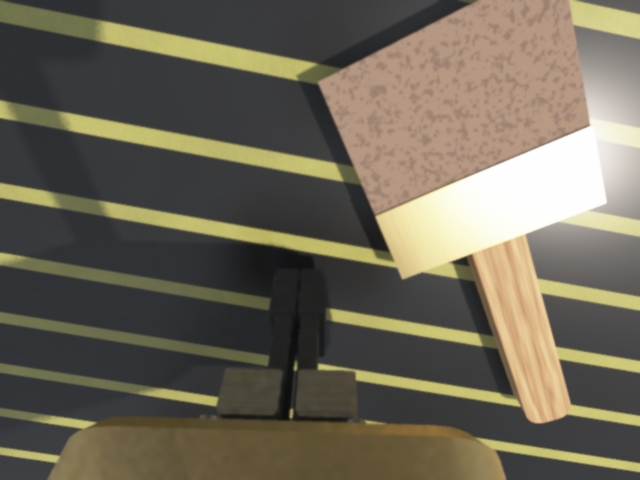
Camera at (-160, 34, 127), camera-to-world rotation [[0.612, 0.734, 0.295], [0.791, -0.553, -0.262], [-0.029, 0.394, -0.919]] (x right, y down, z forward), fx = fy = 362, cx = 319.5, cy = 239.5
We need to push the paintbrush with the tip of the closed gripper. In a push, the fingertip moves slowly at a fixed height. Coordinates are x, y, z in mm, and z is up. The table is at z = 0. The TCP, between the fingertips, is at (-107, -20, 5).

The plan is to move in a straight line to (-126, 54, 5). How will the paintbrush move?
It slides, and turns clockwise by about 25° (seen from above).
